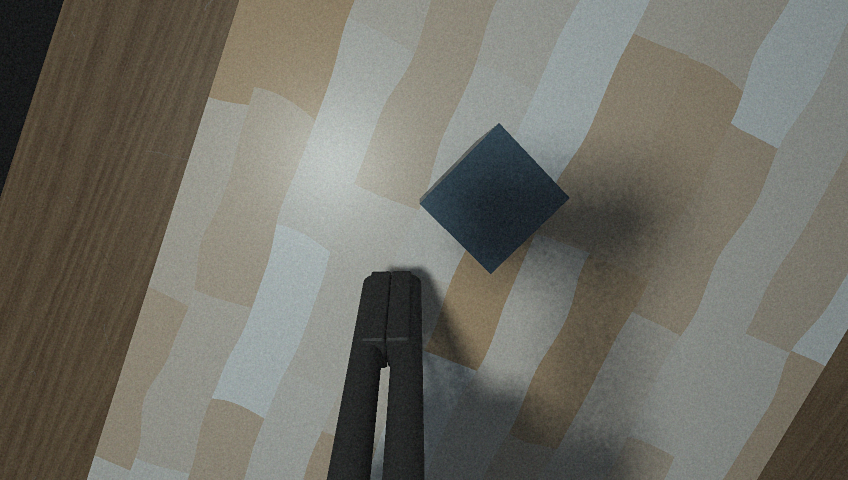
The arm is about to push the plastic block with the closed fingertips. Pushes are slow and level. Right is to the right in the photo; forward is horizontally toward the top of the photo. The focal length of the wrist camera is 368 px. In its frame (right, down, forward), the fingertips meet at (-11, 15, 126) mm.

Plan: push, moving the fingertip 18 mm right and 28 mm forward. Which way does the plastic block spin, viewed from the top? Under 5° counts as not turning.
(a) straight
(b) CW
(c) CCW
b
